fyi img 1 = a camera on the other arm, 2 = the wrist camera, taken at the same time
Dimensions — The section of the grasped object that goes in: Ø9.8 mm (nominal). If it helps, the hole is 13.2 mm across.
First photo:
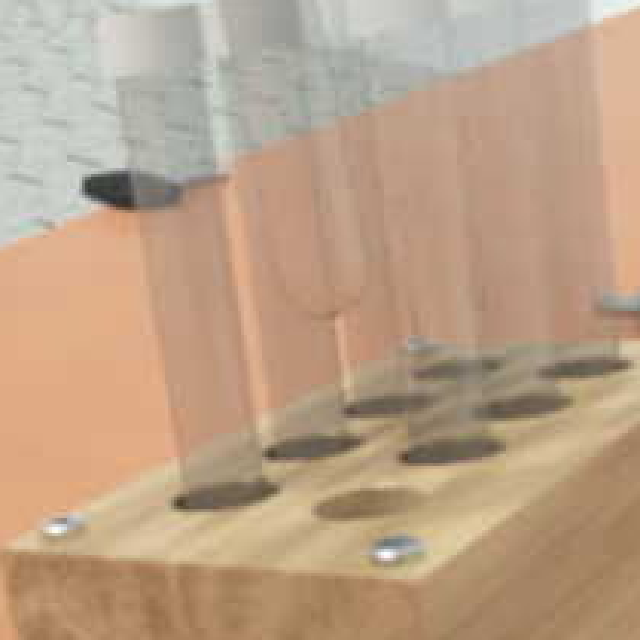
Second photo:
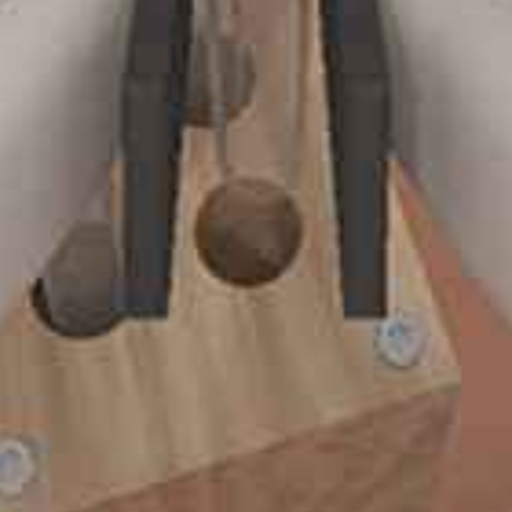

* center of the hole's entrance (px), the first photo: [368, 500]
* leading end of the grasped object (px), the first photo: [332, 315]
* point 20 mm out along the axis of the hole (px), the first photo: [345, 328]
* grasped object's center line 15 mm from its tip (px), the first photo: [304, 178]
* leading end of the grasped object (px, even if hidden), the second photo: [261, 168]
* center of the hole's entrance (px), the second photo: [247, 228]
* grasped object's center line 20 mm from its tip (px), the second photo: [260, 94]
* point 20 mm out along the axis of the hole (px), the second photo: [245, 151]
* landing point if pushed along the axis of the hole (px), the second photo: [261, 254]
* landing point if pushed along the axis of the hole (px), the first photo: [359, 510]
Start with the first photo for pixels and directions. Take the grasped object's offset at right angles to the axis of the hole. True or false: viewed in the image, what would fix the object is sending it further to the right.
True
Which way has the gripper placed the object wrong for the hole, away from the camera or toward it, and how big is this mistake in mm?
Toward the camera, 3.3 mm.
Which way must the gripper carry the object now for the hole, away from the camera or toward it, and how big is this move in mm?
Away from the camera, 3.3 mm.
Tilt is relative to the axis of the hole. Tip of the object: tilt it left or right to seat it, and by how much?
Left by 4.0°
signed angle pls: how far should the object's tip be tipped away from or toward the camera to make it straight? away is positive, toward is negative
-3.1°
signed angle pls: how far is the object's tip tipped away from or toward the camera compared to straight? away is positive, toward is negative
+3.1°
